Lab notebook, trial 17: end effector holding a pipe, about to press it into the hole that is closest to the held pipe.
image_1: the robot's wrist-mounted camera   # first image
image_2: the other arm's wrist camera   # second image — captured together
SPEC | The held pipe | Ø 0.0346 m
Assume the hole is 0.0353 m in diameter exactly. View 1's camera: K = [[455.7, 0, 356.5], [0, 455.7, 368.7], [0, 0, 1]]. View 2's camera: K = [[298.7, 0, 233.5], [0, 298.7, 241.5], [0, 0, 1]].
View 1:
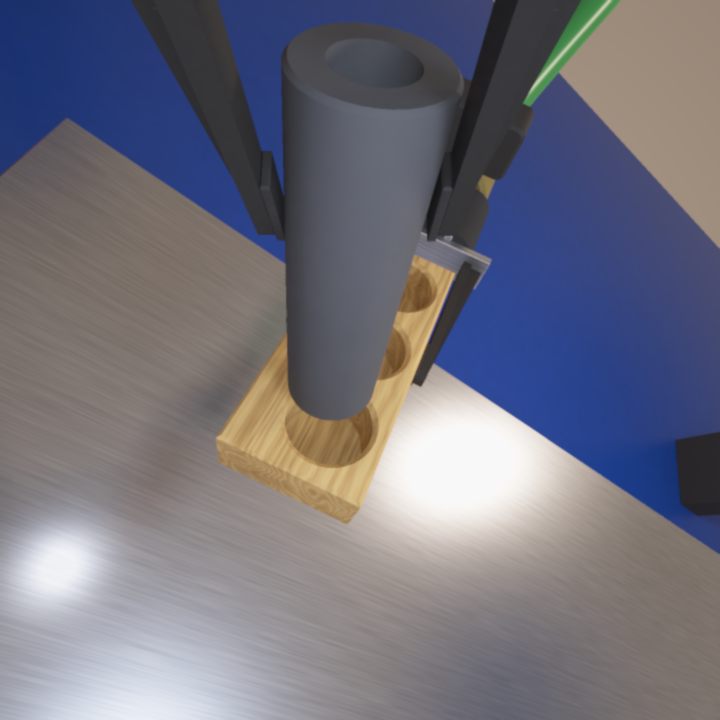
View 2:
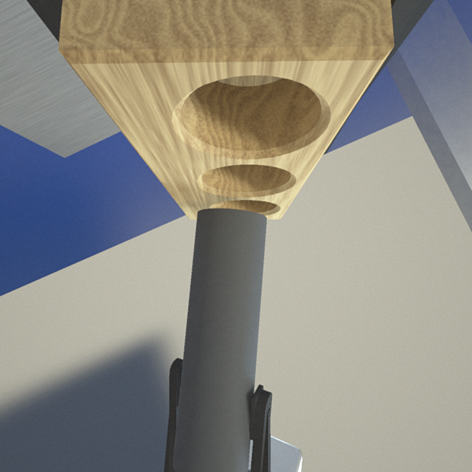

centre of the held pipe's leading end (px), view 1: (331, 381)
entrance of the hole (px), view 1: (330, 420)
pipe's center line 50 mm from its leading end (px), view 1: (342, 298)
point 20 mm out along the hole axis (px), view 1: (339, 395)
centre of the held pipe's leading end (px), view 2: (232, 216)
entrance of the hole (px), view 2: (244, 209)
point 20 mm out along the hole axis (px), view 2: (244, 246)
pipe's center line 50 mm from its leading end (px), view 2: (223, 318)
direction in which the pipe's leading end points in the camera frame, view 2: [0.08, -0.99, 0.10]
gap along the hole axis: 6 mm
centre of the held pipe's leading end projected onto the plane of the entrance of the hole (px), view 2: (232, 203)
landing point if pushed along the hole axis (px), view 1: (329, 389)
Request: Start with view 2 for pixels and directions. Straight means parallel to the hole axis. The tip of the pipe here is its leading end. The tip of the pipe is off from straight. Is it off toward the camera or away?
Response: toward
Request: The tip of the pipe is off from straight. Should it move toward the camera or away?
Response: away
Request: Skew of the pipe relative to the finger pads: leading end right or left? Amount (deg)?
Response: left, 7°
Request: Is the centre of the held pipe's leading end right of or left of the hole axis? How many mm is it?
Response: left, 6 mm
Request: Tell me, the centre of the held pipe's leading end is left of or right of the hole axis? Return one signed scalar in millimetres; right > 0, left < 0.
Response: -6
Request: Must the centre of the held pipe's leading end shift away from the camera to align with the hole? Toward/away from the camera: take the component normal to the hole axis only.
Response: yes
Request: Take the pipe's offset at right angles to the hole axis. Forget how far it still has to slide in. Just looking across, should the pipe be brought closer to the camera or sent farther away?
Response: farther away
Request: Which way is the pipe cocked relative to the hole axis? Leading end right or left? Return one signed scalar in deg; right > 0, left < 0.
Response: 5
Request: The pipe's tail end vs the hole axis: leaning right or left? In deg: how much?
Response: left, 5°
